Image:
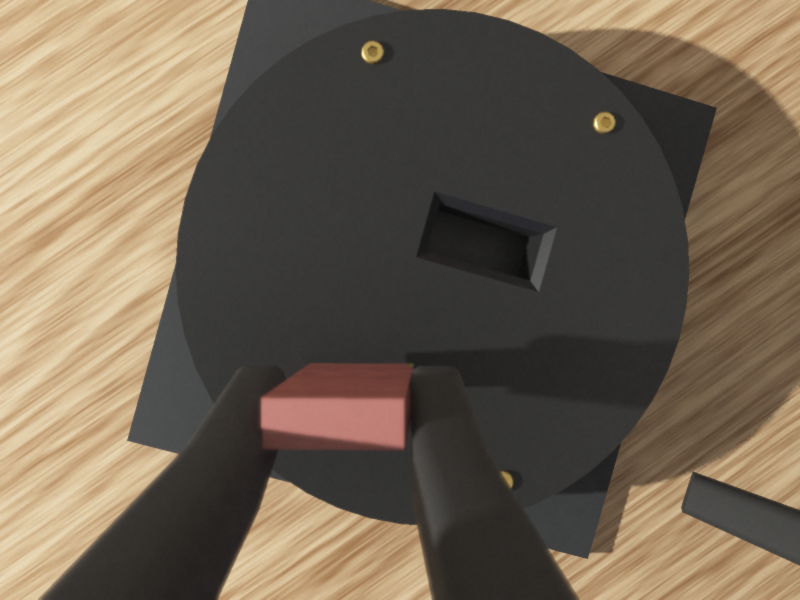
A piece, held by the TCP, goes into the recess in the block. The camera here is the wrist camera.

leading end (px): (361, 381)
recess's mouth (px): (486, 242)
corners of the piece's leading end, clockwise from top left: (310, 363), (413, 363), (413, 400), (310, 400)
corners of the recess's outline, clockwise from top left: (440, 202), (546, 233), (532, 280), (427, 250)
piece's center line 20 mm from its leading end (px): (350, 397)
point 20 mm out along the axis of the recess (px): (506, 237)
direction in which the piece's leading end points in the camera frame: [0.05, -0.04, 1.00]
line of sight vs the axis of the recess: 11 deg
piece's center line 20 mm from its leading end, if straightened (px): (364, 397)
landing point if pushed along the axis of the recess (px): (360, 374)
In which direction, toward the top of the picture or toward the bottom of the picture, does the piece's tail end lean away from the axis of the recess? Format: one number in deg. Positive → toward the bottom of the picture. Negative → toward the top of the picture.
0
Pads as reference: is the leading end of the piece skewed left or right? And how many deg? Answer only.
right, 3 deg
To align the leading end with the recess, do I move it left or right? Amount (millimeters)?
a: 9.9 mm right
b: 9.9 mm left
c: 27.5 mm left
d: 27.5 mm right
d
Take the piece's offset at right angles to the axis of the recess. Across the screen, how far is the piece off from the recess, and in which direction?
27.5 mm to the left
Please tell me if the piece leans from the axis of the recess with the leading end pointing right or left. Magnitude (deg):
right, 7 deg
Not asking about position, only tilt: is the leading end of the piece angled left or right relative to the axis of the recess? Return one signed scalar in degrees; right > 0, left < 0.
7
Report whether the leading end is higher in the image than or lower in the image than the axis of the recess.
lower
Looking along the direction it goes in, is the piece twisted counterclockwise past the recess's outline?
Yes.
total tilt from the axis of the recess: 7 deg
